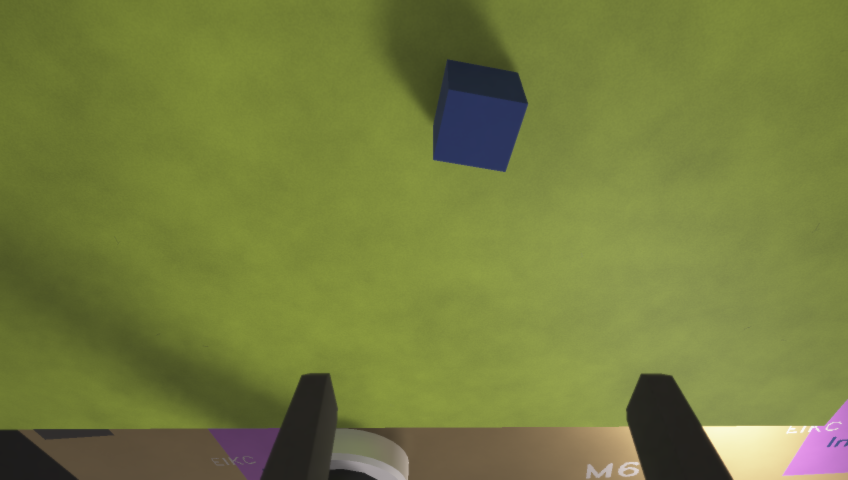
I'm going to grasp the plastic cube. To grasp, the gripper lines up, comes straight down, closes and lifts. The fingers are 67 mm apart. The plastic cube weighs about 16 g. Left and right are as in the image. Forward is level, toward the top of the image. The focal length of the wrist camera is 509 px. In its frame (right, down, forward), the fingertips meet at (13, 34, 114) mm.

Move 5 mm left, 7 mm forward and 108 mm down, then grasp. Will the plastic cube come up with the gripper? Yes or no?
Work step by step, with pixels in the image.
Open fingertips: (361, 134) and (537, 132)
Their height above the table: 6 mm
Way in: clear.
The fingers overlap it by 20 mm from their tips.
Width at the pads: 28 mm
Once gripped, the pads press on it about 5° from head-on.
Weight: about 16 g
Center of mass: (476, 115), 10 mm horizontally from the middle of where it's gripped
The pads can hold that.
Answer: Yes

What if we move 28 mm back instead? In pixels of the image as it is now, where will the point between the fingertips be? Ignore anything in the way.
(474, 453)

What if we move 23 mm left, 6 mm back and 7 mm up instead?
(377, 433)
